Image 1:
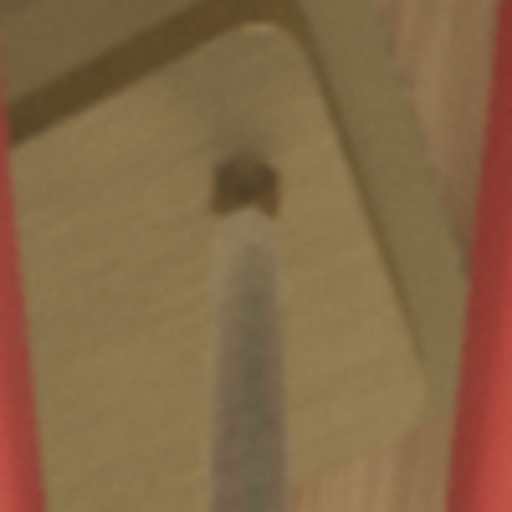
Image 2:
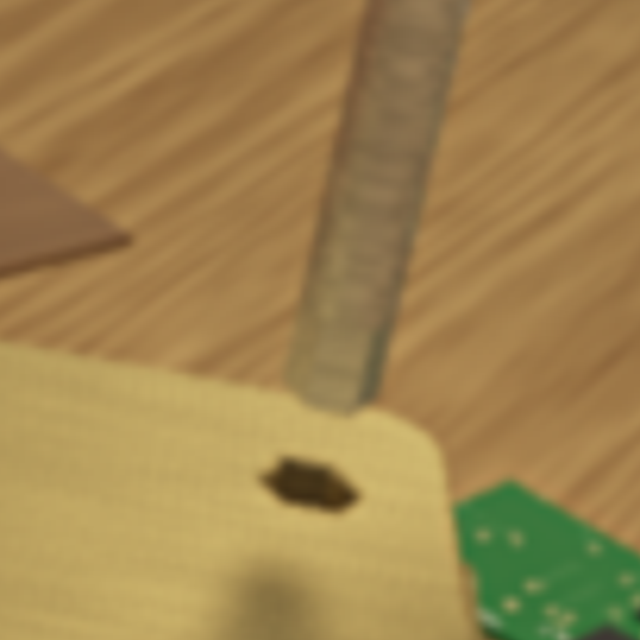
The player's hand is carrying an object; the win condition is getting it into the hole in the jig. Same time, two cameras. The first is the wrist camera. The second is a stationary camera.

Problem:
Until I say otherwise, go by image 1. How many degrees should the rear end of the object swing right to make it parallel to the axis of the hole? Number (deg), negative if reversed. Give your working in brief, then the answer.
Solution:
Tip at [246, 240]
50 mm back along its center line: [247, 450]
If it were straight, that would be at [252, 427]
The difference has a component of 6.3 px left
At about 9.04 px/mm, that's 6.3 / 9.04 = 0.7 mm
Its rear end leans asin(0.7 / 50) = 1° that way, so its tip points right
Answer: 1

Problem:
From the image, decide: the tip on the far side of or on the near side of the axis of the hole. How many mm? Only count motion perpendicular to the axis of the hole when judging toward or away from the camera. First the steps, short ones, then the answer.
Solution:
Image 1: tip at [246, 240], hole at [245, 195]
Image 2: tip at [328, 394], hole at [309, 484]
Let g be the gap along the axis, d the offset away from image 1's camera, and s the offset to the right in image 1
s ≈ 0.0 mm
In image 1 it looks 5.0 mm out along the axis: 0.34 g + 0.94 d = 5.0
In image 2 it looks 8.6 mm out along the axis: 0.88 g - 0.46 d - 0.1 s = 8.6
Solving: g = 10.6 mm, d = 1.5 mm
Answer: far side, 1.5 mm

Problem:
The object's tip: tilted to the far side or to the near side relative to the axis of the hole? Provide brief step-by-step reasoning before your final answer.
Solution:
Tip at [246, 240]
50 mm back along its center line: [247, 450]
If it were straight, that would be at [252, 427]
The difference has a component of 23.3 px to the far side
At about 8.73 px/mm, that's 23.3 / 8.73 = 2.7 mm
Its rear end leans asin(2.7 / 50) = 3° that way, so its tip points to the near side
Answer: near side
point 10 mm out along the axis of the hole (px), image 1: [246, 226]
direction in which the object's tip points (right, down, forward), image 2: [-0.13, 0.87, 0.48]
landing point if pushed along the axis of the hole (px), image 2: [304, 490]
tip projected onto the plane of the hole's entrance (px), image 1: [245, 208]

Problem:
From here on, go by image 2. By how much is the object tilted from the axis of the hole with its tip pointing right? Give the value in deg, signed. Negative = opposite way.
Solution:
1

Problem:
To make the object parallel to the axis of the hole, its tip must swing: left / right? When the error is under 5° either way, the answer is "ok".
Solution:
ok
